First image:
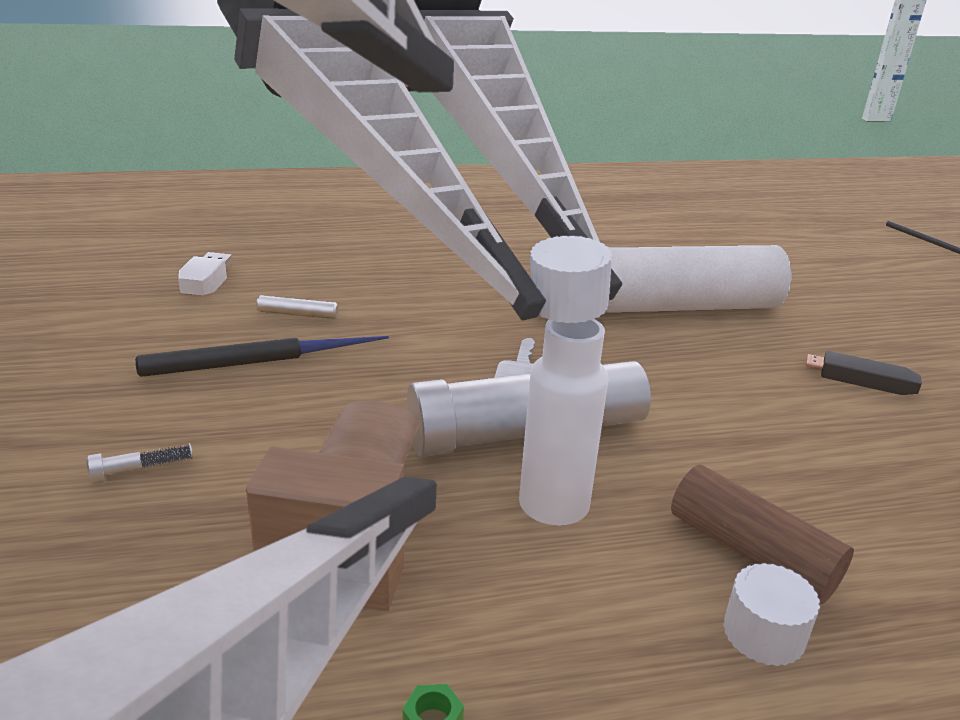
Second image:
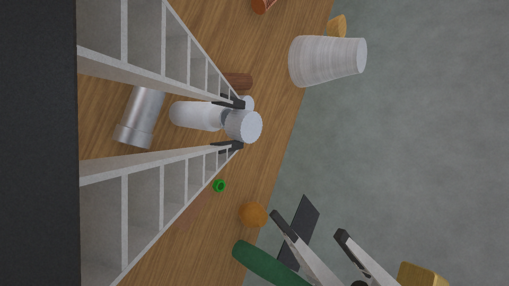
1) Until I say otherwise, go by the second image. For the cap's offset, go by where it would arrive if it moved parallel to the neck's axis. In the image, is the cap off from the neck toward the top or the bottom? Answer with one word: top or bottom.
bottom

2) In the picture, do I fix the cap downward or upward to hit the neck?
Fix it upward in the picture.

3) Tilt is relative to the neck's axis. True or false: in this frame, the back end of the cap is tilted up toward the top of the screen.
False
